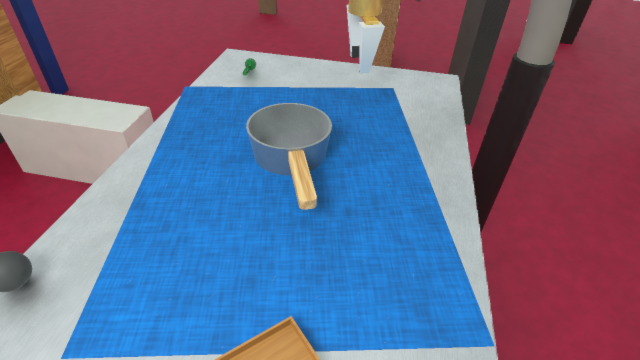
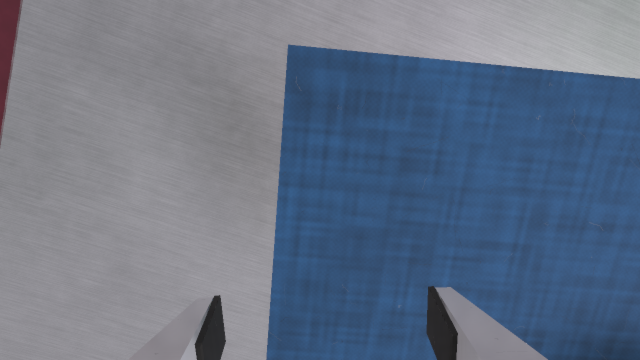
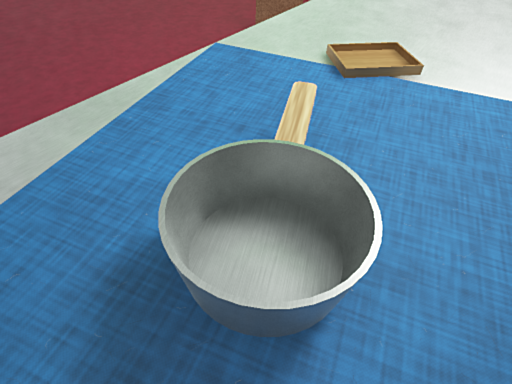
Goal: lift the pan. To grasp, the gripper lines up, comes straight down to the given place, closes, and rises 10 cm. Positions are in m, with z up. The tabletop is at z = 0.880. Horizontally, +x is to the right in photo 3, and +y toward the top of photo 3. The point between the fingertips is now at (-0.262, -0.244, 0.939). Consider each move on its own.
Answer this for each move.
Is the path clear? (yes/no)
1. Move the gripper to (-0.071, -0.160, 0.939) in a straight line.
yes
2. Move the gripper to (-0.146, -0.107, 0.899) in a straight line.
yes
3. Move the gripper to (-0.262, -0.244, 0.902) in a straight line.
yes
